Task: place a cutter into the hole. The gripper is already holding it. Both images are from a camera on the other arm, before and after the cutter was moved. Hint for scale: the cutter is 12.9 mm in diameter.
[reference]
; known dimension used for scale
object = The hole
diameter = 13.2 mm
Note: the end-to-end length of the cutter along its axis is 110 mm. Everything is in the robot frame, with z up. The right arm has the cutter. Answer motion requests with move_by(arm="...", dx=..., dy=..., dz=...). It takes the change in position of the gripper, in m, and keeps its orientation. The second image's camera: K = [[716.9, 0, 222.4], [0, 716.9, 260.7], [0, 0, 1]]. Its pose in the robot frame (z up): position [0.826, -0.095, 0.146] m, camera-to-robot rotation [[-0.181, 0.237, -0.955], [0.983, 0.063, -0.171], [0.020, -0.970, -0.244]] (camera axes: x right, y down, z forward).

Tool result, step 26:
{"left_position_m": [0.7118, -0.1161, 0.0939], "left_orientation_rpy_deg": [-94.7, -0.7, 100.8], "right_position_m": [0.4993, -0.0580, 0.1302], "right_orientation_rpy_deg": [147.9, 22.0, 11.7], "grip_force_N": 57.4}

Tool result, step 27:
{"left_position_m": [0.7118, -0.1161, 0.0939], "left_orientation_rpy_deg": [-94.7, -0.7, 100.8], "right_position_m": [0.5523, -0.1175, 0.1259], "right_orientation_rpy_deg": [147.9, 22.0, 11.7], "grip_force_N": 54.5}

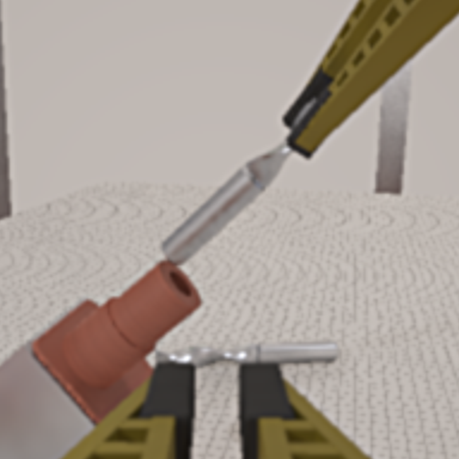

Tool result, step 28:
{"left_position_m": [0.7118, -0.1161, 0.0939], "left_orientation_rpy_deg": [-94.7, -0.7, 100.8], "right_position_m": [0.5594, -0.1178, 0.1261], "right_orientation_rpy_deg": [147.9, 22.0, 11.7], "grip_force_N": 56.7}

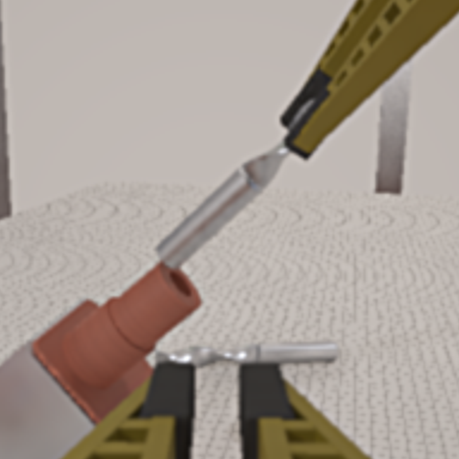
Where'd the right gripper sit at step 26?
[0.4993, -0.0580, 0.1302]
